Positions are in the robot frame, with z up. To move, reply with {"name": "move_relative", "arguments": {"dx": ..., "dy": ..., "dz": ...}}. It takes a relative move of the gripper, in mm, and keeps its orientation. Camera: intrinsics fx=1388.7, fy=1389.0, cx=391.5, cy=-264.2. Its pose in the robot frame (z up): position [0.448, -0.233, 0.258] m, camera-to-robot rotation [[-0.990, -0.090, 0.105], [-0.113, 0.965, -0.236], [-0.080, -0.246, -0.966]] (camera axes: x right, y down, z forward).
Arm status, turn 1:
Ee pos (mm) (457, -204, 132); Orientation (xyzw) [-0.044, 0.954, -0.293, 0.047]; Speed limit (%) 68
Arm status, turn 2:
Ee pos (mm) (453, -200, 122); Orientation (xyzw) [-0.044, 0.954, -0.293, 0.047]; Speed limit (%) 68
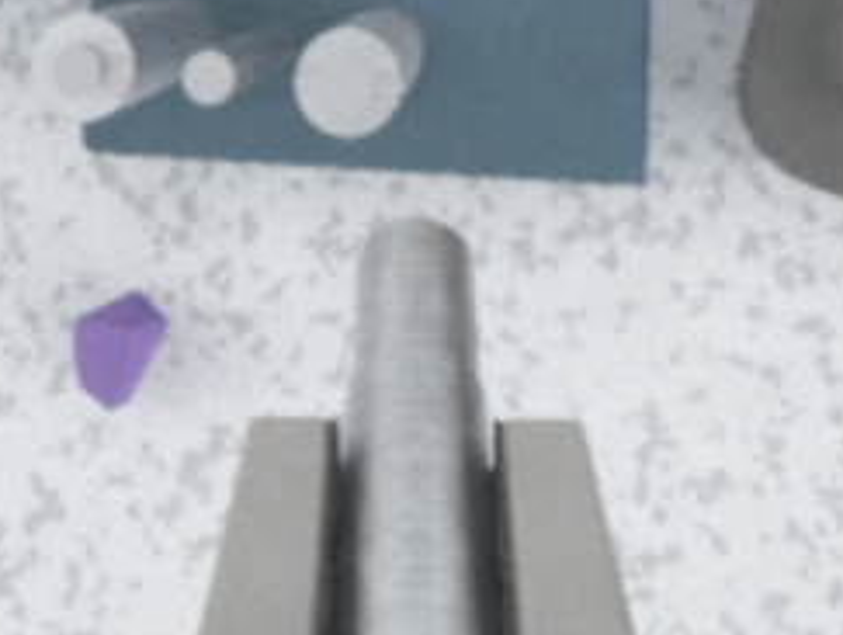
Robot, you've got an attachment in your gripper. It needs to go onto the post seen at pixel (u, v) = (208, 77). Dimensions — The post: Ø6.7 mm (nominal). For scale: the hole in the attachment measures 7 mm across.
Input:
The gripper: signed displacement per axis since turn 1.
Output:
(-4, 4, -10)
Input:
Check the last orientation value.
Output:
[-0.044, 0.954, -0.293, 0.047]
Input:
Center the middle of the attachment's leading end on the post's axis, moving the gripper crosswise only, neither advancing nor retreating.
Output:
{"name": "move_relative", "arguments": {"dx": 30, "dy": -14, "dz": 2}}
